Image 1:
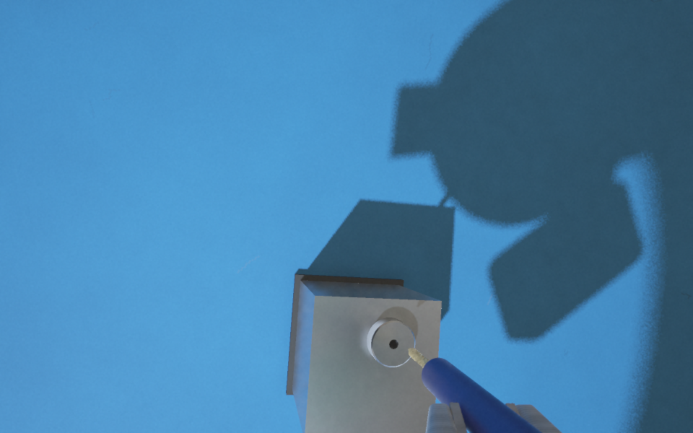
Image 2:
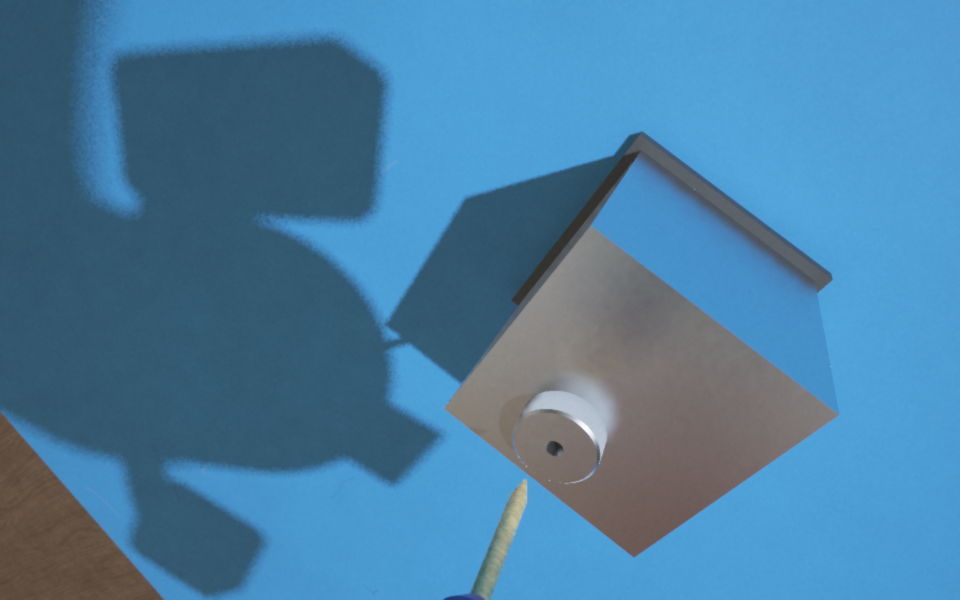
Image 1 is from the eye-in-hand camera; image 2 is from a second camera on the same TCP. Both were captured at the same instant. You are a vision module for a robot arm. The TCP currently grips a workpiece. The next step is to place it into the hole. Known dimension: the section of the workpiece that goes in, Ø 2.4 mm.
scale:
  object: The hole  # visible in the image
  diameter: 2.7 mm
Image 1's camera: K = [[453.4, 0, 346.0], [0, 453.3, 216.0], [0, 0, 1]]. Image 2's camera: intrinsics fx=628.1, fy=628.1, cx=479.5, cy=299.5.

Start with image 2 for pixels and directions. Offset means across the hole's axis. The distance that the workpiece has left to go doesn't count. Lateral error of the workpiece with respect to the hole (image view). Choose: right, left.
Left
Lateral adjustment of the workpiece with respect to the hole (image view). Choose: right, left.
Right
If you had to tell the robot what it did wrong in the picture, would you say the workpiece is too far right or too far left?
I'd say it's too far left.
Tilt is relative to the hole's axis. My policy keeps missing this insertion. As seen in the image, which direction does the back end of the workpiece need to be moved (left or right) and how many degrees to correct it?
Left, 3 degrees
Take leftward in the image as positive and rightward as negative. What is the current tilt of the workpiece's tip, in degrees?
3°
